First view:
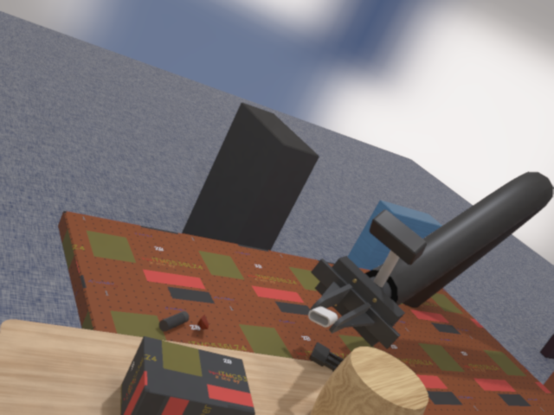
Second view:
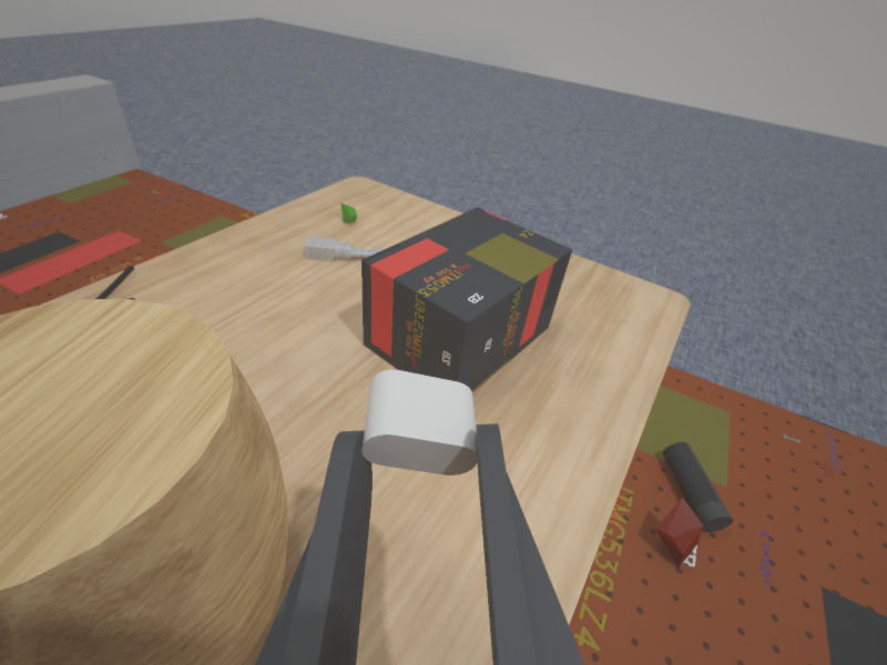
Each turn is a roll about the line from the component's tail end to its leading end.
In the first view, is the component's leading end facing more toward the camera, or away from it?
Toward
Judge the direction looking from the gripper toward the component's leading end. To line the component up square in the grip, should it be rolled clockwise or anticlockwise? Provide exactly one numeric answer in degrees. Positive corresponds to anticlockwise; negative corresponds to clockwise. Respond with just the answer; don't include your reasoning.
21
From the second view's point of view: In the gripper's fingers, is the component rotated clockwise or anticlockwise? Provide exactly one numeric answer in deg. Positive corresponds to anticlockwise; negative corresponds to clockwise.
-21
